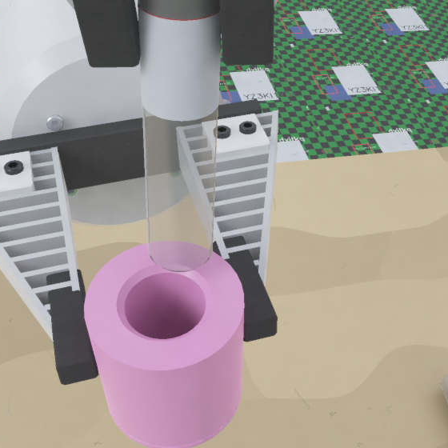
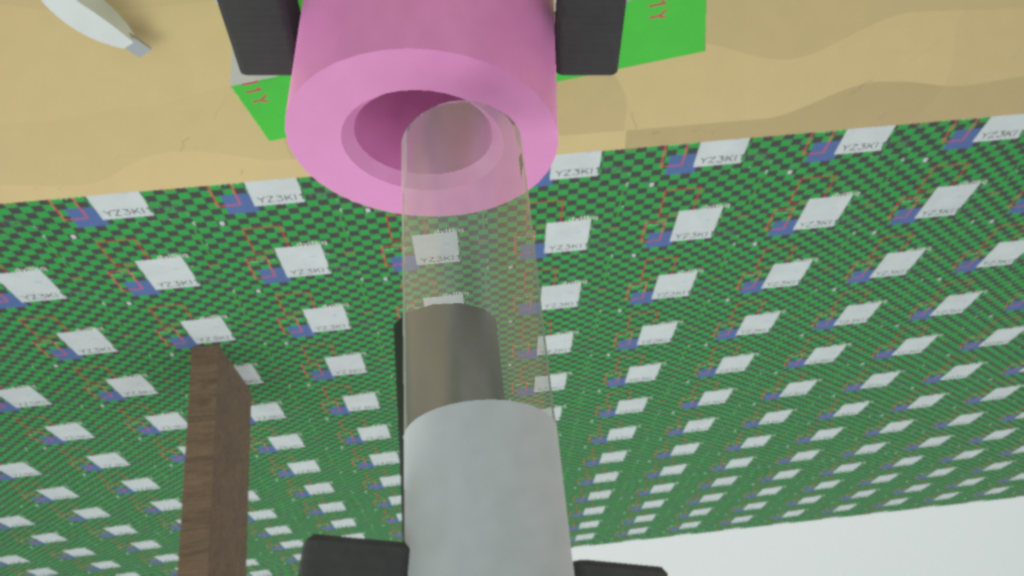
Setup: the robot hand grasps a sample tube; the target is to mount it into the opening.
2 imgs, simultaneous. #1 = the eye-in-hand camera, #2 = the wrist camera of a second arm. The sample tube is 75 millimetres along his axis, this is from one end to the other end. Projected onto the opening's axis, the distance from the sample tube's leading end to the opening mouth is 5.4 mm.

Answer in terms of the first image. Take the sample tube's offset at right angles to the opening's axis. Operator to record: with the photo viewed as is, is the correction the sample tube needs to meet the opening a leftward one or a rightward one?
Leftward
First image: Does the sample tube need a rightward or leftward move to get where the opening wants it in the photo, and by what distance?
Leftward, 4 mm
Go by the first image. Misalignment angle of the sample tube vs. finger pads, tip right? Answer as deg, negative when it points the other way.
-5
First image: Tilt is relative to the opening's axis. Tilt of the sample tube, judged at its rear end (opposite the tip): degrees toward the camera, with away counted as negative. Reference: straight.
-8°
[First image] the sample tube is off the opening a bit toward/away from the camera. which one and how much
away, 8 mm
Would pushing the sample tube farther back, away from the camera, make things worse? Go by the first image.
Yes
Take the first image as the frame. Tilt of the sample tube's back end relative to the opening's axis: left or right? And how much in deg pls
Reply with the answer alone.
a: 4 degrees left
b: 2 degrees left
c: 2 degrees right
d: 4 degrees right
d
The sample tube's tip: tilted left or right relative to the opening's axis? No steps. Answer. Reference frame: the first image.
left
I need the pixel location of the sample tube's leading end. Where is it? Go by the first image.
(180, 252)
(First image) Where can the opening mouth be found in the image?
(164, 300)
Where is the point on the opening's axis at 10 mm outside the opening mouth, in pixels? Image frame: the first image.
(161, 271)
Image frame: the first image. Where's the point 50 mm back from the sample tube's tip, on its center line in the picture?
(180, 33)
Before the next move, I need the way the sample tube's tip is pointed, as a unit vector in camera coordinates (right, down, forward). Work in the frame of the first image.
[-0.07, 0.76, 0.64]
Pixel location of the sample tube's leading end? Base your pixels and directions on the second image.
(461, 141)
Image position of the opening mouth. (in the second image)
(423, 143)
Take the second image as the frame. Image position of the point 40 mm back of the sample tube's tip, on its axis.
(482, 465)
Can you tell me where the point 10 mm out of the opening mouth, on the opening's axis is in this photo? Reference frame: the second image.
(419, 211)
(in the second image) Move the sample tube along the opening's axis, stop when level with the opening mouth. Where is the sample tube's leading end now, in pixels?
(462, 103)
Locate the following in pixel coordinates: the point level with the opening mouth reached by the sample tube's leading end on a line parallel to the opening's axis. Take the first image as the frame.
(181, 268)
